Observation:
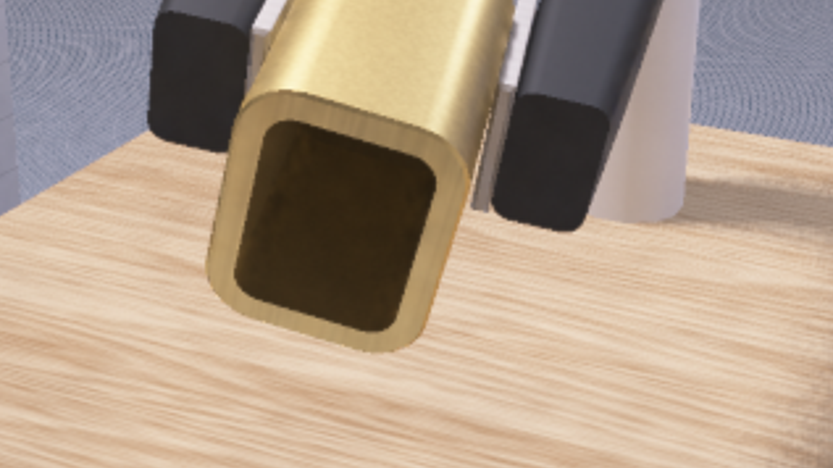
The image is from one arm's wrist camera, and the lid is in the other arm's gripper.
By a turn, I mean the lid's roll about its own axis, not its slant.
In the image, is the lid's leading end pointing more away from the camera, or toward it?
Toward

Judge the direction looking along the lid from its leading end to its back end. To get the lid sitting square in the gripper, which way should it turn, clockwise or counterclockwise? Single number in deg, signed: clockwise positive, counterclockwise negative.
-5
